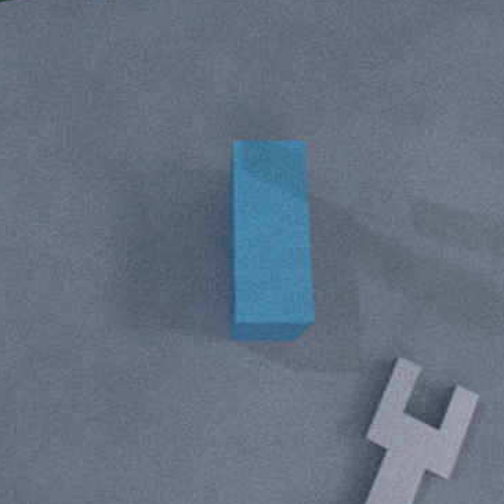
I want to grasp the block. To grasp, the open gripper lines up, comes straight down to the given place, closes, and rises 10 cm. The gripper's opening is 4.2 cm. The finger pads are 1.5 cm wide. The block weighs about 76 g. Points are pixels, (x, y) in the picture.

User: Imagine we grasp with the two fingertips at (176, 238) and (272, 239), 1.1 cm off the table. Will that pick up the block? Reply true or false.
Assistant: false
